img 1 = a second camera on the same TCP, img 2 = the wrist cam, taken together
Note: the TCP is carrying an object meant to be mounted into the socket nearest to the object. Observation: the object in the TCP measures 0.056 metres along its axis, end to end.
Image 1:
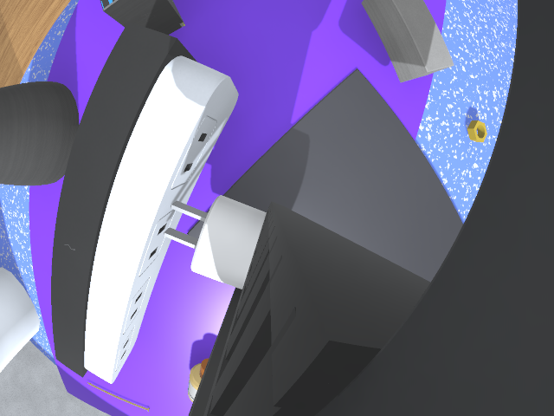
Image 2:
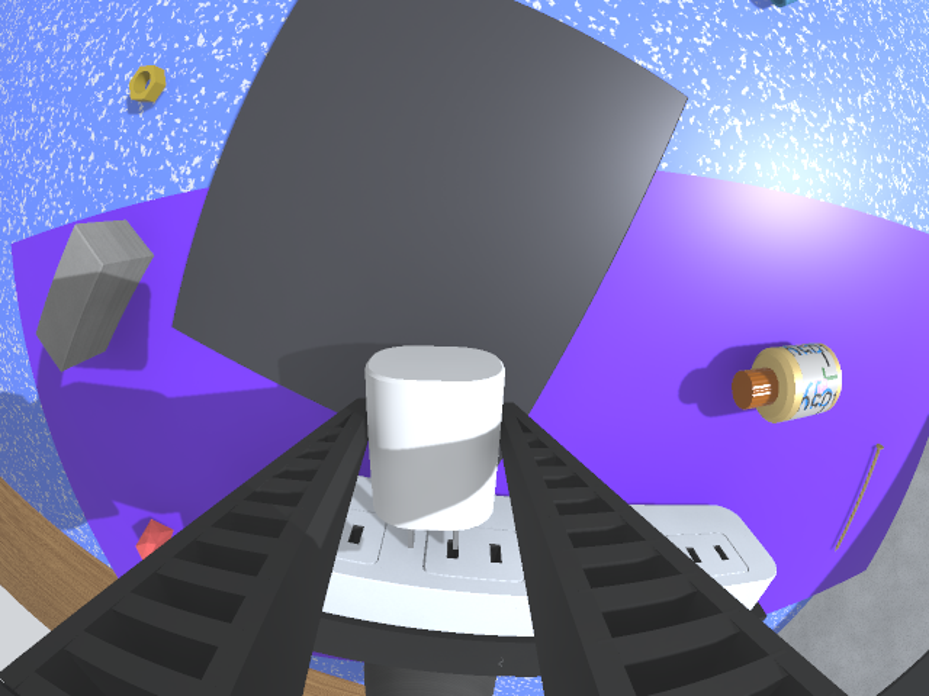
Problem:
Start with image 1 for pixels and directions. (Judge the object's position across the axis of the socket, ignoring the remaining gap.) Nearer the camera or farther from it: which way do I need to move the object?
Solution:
Farther from it.
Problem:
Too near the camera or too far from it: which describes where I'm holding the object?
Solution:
Too near the camera.
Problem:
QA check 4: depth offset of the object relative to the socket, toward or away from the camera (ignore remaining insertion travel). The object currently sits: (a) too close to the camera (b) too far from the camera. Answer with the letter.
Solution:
a
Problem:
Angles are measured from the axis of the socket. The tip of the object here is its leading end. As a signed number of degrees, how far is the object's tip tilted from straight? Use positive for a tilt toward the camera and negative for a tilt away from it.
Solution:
-3°
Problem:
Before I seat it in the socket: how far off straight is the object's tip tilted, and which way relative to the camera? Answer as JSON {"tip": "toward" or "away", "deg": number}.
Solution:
{"tip": "away", "deg": 3}
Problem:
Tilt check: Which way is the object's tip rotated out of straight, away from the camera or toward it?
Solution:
The tip is rotated 3° away from the camera.
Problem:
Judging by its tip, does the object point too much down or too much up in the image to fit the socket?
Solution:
down
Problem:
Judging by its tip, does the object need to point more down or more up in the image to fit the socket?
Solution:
up
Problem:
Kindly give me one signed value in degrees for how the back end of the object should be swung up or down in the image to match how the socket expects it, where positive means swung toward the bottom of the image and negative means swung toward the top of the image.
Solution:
+6°
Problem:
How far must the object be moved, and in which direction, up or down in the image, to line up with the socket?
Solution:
11 mm down
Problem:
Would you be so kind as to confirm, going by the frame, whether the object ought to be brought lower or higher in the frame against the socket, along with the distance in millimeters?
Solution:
Lower, 11 mm
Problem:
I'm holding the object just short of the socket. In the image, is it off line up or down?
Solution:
up
